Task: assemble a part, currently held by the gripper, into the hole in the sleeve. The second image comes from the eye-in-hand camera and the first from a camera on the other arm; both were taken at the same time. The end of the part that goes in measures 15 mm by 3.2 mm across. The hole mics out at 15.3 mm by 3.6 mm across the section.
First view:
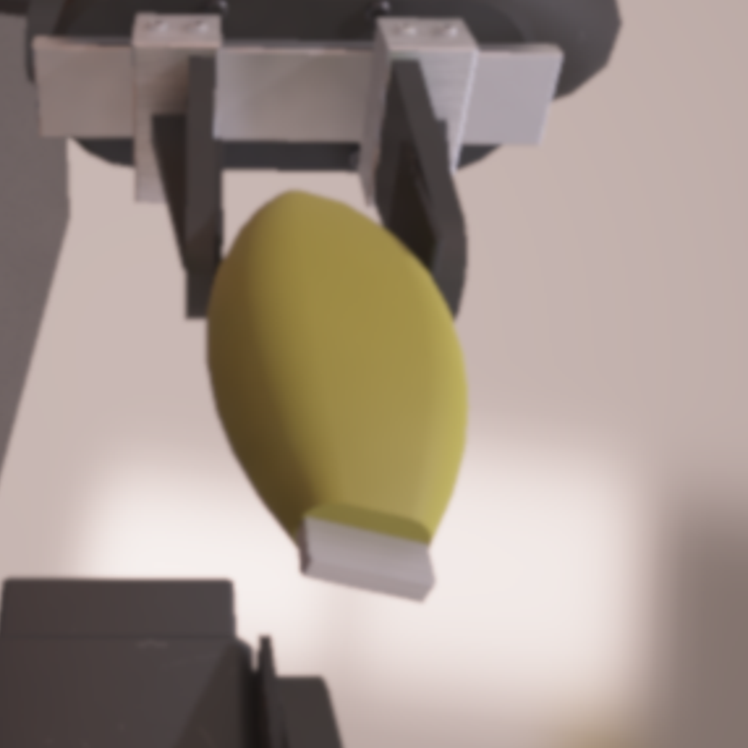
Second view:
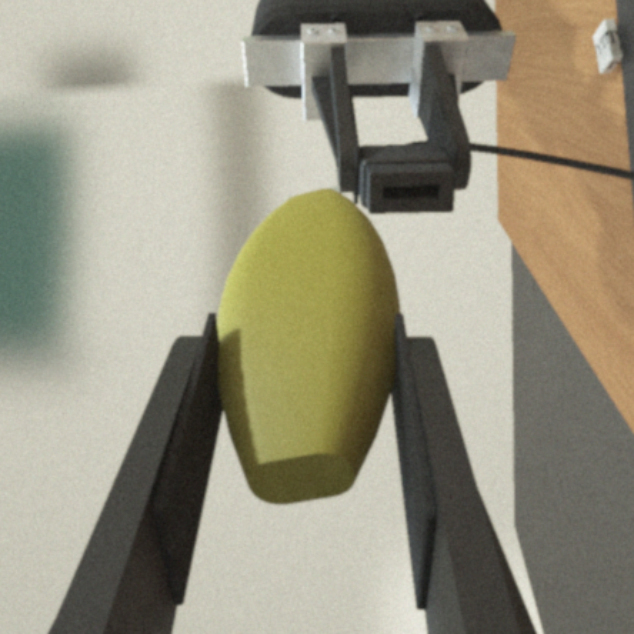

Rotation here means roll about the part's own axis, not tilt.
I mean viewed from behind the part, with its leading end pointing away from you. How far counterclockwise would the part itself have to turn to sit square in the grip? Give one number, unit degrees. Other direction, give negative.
-16
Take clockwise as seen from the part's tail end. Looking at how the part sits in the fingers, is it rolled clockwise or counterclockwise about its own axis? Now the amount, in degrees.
counterclockwise, 16 degrees
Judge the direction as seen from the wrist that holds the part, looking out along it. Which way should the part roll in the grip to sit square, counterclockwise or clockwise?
clockwise
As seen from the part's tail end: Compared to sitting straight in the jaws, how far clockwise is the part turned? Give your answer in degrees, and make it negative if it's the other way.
-16
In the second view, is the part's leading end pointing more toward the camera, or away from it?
away
